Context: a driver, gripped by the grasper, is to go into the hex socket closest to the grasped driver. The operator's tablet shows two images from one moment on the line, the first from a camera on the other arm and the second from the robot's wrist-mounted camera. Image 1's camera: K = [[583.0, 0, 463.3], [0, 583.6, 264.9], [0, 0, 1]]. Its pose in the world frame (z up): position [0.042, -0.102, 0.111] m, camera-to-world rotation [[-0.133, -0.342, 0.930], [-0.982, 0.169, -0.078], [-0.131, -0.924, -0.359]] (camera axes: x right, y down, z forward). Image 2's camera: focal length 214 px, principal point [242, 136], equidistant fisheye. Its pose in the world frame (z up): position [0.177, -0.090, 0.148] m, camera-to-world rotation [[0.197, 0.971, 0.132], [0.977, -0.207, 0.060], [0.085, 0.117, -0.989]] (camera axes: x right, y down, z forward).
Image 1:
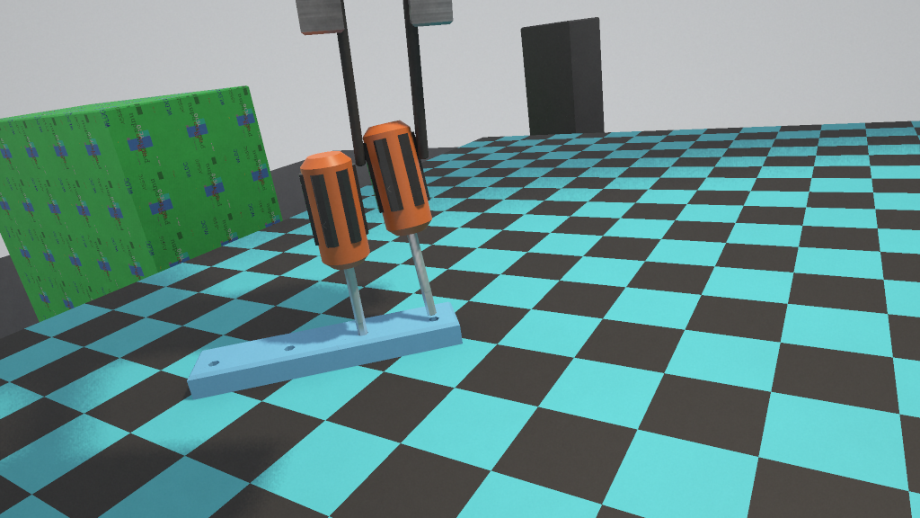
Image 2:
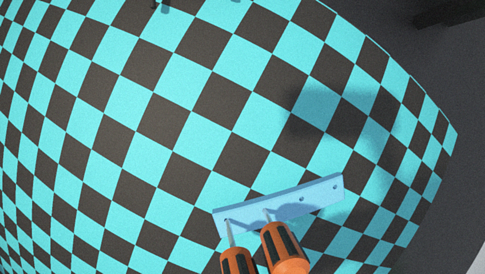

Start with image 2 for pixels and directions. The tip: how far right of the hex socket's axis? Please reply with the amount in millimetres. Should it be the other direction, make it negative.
0.3
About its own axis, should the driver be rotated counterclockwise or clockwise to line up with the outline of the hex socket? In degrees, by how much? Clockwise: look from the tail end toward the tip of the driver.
Hard to tell from this view: somewhere between 21° clockwise and 31° counterclockwise. I'd look again from closer, or from another side.
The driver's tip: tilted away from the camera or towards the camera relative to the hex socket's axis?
towards
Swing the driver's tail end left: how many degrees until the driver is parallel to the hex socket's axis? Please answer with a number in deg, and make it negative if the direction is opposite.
6
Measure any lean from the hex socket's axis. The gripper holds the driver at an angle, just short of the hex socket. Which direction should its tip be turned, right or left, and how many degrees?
Right, 6 degrees
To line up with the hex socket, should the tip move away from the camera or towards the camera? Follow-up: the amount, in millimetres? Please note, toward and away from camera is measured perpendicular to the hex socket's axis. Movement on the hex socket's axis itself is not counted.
0.7 mm away
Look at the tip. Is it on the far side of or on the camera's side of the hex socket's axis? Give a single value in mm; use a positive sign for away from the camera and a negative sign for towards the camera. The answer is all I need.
-0.7
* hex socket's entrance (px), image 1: [434, 319]
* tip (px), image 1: [432, 314]
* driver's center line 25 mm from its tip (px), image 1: [416, 254]
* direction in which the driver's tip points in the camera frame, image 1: [0.22, 0.95, 0.23]
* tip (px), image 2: [227, 221]
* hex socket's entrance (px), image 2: [226, 220]
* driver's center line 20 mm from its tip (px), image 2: [231, 239]
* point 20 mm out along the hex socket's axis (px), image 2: [227, 235]
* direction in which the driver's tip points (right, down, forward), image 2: [-0.18, -0.23, 0.96]
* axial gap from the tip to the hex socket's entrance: 2.4 mm
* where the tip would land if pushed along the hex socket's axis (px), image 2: [227, 219]
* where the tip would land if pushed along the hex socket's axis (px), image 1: [433, 319]
